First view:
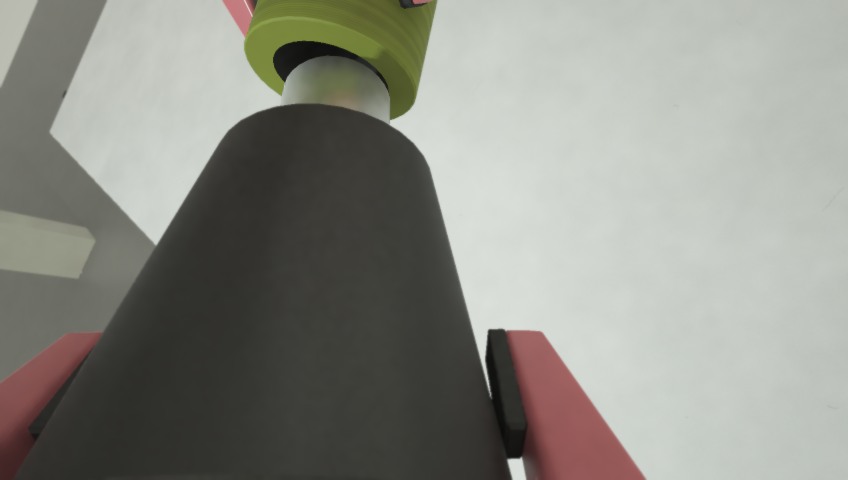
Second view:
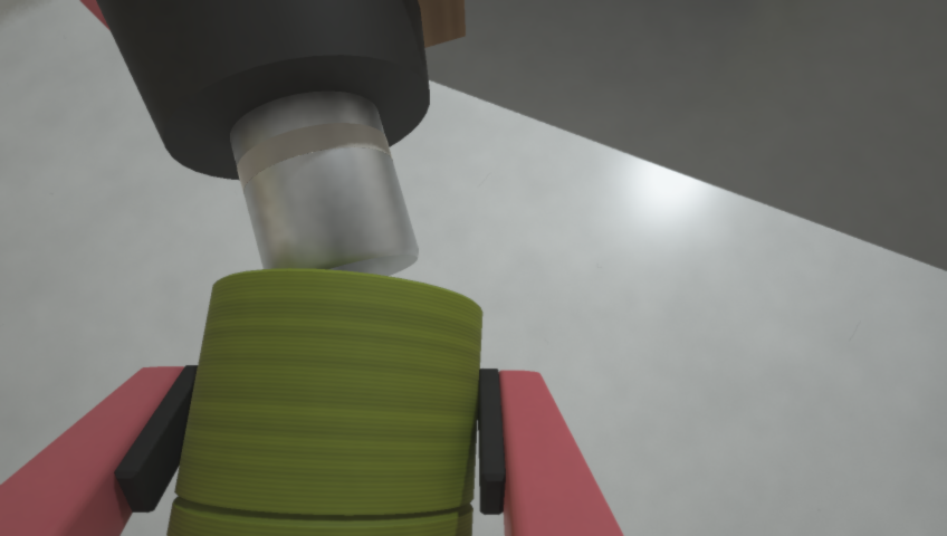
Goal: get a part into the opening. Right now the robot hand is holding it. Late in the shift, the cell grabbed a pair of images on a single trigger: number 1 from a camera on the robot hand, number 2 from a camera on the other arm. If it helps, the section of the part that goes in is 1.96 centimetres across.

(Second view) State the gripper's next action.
Swing the part's rear end 21° to the right and 3° away from the viewer, pivoting on its tip. Move the part 1 mm to the right and 2 mm toward the viewer. Then guide it straight in.
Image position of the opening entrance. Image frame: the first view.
(331, 79)
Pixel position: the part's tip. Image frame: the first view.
(337, 98)
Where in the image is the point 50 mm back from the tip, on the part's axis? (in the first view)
(305, 356)
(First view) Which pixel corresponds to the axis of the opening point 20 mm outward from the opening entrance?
(305, 176)
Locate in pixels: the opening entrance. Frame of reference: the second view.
(354, 302)
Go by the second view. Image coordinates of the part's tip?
(348, 277)
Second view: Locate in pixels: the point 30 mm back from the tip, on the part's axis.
(290, 69)
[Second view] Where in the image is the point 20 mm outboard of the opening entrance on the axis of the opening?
(370, 158)
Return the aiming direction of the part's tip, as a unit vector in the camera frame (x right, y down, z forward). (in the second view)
[0.29, 0.95, -0.12]
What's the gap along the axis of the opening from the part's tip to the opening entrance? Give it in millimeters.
4 mm
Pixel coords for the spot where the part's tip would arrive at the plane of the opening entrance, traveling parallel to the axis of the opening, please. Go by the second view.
(345, 304)
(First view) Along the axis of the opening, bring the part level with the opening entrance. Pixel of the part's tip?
(342, 82)
